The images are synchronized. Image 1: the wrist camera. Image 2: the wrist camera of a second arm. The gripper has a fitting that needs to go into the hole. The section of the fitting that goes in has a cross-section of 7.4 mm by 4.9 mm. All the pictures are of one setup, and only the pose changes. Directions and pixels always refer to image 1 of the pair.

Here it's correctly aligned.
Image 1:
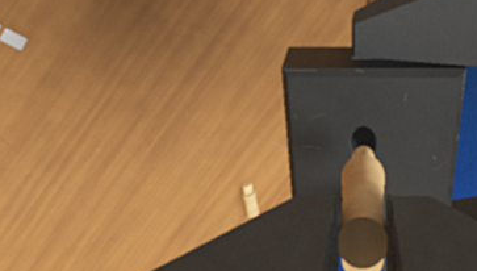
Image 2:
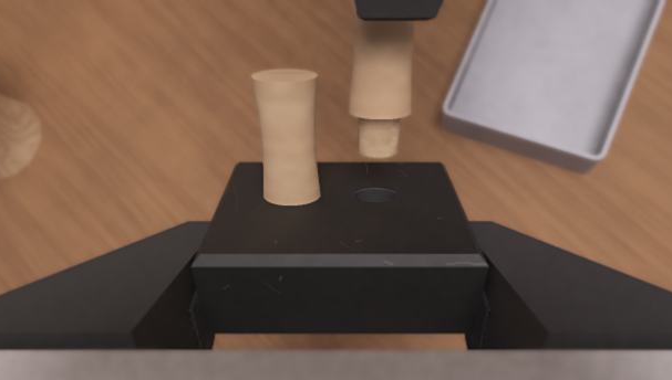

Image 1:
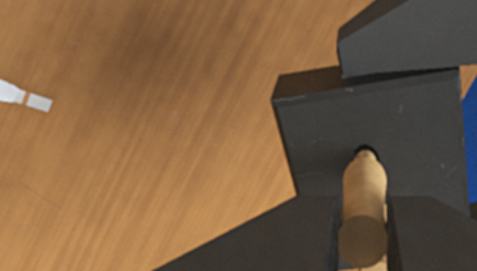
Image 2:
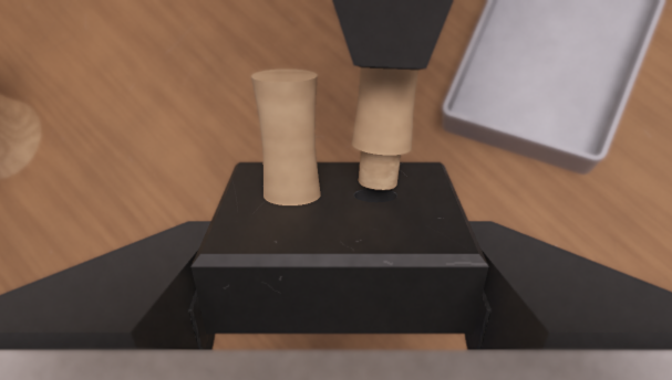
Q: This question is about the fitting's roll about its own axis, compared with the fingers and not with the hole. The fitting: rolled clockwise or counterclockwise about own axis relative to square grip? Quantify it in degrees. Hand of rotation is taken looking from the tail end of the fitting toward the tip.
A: 0°
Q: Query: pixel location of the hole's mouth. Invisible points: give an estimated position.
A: (365, 161)
